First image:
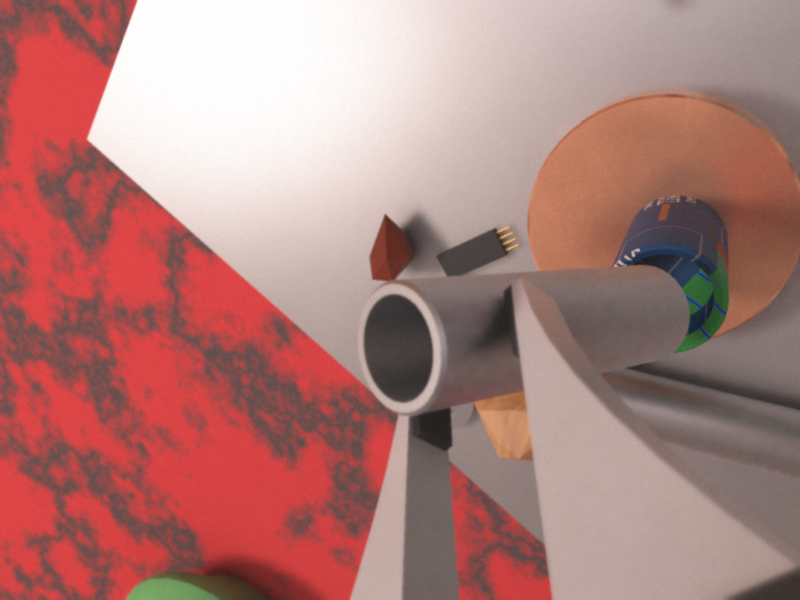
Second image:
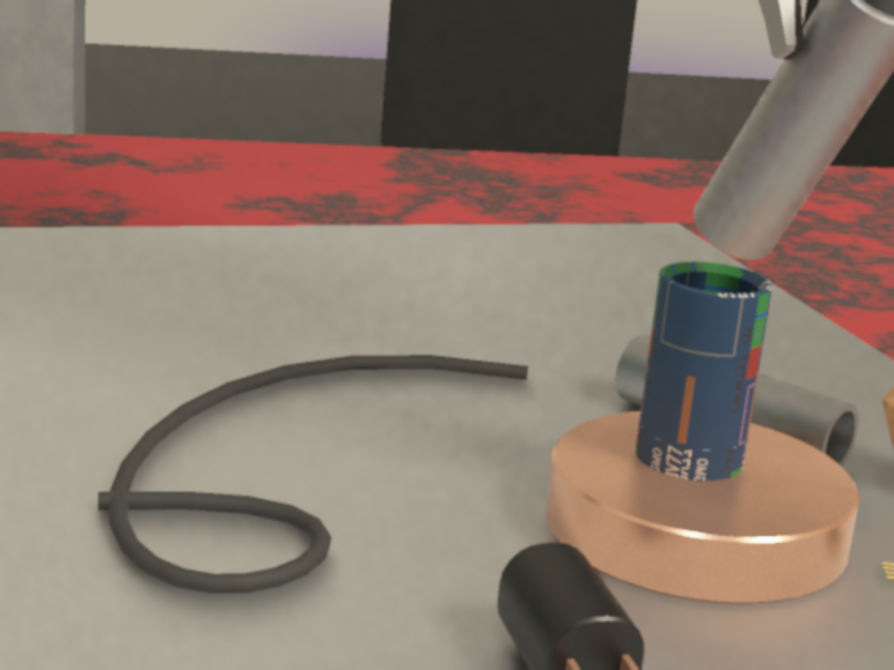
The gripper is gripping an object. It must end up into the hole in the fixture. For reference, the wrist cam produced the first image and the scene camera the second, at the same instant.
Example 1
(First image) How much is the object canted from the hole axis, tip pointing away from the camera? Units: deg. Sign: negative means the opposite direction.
10.2

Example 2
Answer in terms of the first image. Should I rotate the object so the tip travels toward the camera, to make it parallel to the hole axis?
Yes

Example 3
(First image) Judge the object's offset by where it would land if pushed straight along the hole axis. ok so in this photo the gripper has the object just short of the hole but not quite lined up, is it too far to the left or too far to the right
too far to the left

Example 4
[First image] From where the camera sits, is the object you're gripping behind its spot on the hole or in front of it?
In front

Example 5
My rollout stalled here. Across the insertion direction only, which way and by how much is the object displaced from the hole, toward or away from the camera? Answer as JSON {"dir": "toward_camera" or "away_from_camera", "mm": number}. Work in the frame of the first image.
{"dir": "toward_camera", "mm": 1.6}

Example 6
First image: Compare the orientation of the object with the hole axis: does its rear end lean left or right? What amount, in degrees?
Left, 28.1°

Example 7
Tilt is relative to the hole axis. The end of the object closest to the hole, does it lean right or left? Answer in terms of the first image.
It leans right.
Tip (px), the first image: (642,313)
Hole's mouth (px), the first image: (663,300)
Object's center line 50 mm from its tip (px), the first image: (502,333)
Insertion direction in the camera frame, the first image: [0.40, -0.35, 0.85]
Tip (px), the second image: (733,227)
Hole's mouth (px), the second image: (715,277)
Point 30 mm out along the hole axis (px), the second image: (731,168)
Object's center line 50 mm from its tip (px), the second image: (826,82)
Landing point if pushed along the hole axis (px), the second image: (725,282)
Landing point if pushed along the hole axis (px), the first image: (648,291)

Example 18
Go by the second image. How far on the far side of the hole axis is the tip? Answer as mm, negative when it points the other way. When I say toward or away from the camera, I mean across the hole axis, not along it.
-3.3

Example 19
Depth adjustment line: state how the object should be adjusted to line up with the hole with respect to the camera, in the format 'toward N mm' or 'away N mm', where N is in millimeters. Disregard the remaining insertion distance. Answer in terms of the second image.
away 3.3 mm
